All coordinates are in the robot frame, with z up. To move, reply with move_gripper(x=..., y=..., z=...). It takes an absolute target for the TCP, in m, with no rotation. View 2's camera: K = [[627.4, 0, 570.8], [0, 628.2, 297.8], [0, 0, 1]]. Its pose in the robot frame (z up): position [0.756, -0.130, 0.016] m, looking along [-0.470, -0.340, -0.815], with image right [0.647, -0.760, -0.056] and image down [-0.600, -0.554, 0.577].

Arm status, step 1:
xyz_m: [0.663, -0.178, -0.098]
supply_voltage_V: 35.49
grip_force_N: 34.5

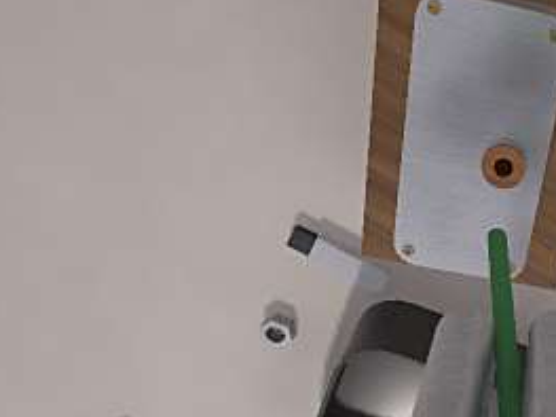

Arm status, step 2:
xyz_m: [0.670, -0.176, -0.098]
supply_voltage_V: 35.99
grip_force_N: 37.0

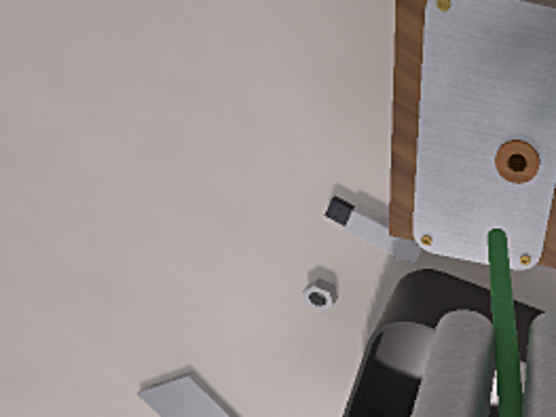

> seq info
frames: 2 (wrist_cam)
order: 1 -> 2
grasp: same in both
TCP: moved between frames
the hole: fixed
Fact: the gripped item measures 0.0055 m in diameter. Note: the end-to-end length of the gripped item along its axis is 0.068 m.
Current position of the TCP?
[0.670, -0.176, -0.098]
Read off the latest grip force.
37.0 N
